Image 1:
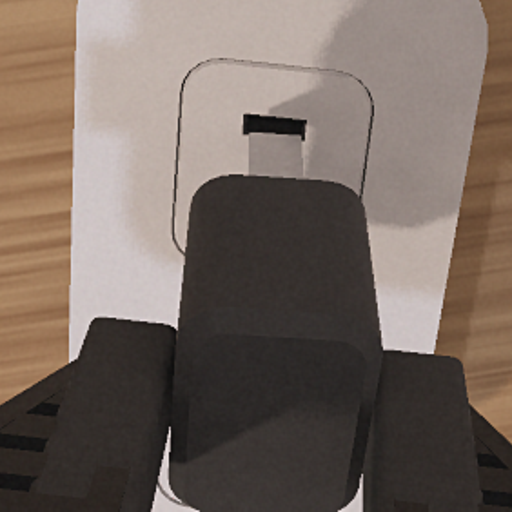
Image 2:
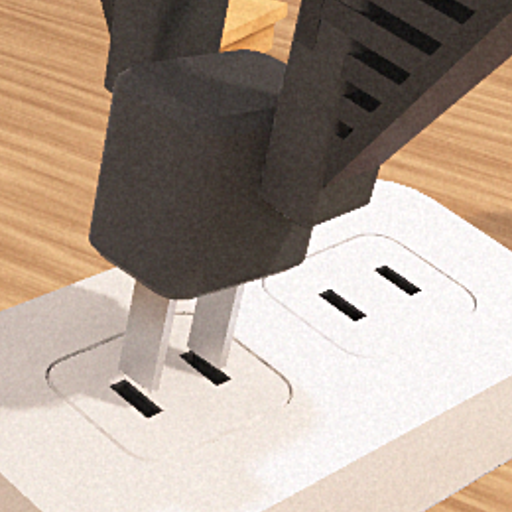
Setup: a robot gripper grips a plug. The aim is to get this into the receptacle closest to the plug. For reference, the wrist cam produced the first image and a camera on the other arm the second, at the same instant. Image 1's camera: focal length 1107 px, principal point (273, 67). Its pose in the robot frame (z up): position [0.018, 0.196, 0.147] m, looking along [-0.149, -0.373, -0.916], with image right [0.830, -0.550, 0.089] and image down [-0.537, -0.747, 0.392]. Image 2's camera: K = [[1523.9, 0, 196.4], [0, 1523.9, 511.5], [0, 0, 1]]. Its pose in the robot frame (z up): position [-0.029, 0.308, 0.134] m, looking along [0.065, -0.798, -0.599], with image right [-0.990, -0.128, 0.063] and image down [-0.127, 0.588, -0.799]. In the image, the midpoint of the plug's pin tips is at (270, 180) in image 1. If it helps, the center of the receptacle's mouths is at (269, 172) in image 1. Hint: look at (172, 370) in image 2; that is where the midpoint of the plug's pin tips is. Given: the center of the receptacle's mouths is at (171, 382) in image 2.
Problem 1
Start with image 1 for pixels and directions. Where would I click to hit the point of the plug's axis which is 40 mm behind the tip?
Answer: (271, 430)
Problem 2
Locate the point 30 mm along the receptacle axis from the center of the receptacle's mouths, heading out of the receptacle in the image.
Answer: (249, 312)
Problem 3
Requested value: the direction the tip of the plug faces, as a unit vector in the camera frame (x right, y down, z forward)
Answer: [0.00, -0.49, 0.87]
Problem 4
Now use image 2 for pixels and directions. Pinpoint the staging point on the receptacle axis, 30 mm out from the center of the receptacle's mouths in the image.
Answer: (210, 190)
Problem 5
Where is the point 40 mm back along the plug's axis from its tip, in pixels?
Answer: (234, 82)
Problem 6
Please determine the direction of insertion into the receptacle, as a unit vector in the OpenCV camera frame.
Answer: [-0.17, 0.72, 0.68]
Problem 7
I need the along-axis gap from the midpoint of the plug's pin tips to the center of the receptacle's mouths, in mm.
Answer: 2 mm
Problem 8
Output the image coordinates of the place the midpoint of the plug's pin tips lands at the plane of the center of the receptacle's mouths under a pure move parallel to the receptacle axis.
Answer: (170, 381)
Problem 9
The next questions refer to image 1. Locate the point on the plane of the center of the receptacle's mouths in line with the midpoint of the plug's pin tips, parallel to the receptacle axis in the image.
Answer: (271, 173)
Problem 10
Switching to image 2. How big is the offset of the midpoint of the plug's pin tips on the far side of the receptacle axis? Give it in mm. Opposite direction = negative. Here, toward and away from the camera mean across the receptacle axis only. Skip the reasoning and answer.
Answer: 0
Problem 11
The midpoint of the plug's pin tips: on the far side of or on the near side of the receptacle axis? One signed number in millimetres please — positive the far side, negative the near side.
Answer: 0
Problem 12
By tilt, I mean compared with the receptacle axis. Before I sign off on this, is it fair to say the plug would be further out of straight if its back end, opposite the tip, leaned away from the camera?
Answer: Yes
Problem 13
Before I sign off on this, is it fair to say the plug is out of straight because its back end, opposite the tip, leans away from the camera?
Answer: Yes
